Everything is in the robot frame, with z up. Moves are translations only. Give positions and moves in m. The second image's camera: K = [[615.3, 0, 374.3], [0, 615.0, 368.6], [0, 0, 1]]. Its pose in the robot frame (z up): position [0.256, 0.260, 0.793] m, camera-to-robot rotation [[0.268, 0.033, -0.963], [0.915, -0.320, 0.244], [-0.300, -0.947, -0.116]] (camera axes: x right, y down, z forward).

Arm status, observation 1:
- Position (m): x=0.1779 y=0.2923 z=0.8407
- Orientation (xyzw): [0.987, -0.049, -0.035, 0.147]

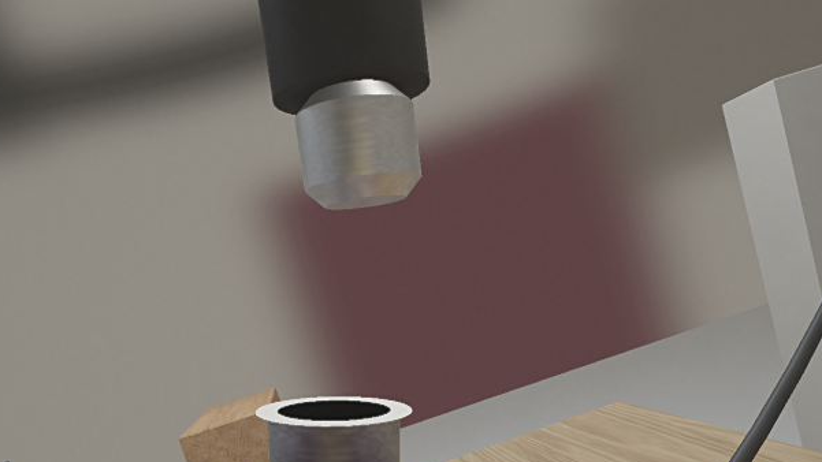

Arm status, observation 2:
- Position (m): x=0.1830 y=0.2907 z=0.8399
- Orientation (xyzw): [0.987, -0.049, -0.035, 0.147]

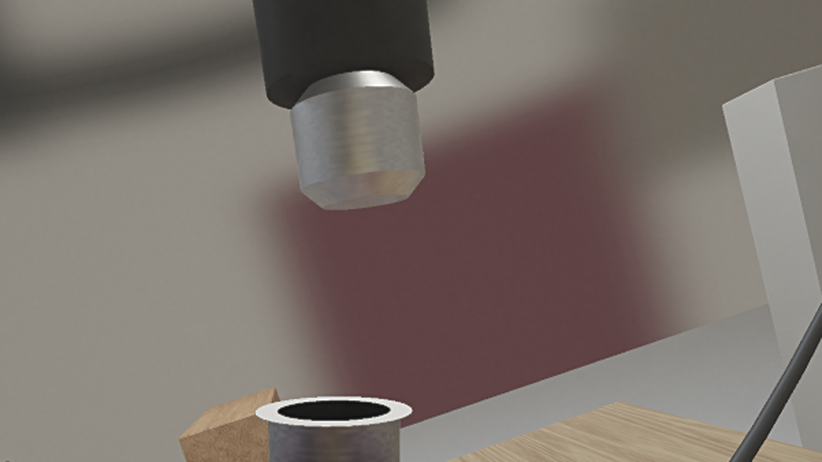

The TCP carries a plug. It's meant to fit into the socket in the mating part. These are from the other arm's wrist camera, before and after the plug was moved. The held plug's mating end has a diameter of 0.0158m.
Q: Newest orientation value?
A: [0.987, -0.049, -0.035, 0.147]
